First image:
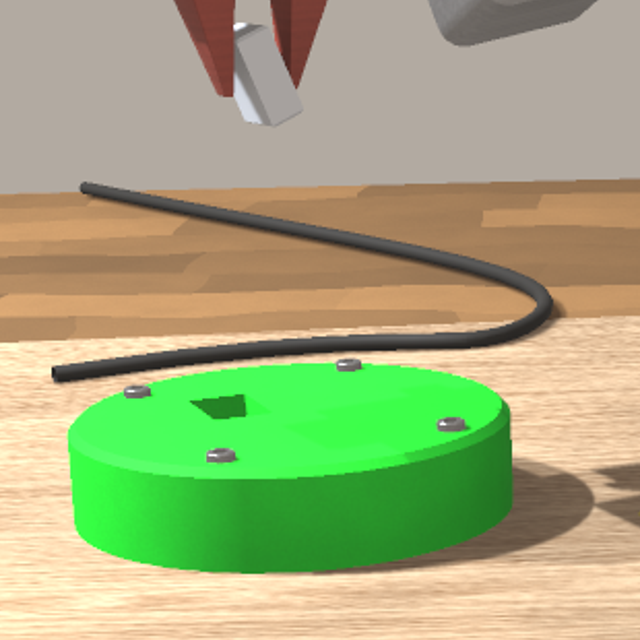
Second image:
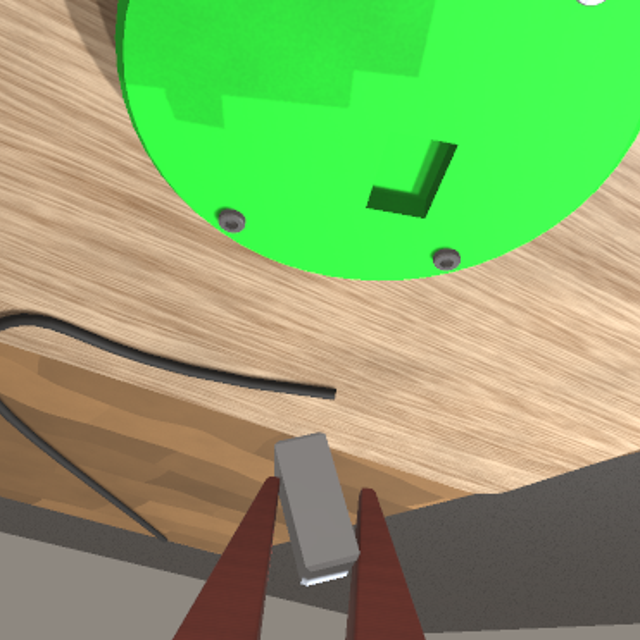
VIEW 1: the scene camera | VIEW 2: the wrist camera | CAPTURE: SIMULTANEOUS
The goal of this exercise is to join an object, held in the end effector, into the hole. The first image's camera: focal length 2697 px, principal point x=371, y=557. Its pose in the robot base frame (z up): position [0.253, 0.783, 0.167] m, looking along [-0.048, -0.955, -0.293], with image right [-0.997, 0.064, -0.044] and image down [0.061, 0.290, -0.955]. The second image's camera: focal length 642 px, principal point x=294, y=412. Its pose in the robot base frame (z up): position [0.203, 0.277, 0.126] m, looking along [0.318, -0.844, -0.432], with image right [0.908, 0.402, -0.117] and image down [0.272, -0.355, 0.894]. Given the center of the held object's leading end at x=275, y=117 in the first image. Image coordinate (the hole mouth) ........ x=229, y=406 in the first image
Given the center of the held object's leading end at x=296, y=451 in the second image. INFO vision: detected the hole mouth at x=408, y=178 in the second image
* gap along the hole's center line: 63 mm
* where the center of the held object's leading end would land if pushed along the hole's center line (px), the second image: x=331, y=178
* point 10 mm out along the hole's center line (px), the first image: x=227, y=363

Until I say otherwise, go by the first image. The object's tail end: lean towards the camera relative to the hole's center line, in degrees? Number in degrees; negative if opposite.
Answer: 6

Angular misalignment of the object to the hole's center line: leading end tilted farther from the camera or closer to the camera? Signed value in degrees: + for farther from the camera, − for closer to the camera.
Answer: 6
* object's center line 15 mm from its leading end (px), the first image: x=248, y=56
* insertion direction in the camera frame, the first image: [0.04, 0.96, 0.29]
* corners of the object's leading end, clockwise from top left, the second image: x=277, y=441, x=319, y=432, x=313, y=460, x=276, y=469
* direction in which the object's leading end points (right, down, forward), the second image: [-0.24, -0.89, 0.38]
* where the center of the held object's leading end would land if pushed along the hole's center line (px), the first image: x=290, y=394
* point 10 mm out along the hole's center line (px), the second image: x=406, y=214

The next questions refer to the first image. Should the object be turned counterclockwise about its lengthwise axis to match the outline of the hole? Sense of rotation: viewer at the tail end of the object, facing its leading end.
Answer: no

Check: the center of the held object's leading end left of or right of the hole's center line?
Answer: right

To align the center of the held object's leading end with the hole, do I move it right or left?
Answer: left
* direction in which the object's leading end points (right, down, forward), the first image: [0.38, 0.84, 0.38]

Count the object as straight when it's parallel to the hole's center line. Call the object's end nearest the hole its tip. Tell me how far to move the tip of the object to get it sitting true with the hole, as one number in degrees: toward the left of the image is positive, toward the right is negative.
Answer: 20°

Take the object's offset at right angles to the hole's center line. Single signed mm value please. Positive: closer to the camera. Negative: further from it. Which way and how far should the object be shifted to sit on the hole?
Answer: 8

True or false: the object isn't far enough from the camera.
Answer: False
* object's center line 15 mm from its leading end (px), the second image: x=319, y=537

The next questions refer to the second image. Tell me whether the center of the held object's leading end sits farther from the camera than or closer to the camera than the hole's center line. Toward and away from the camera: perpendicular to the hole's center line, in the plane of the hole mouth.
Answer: farther

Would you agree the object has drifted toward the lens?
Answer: No
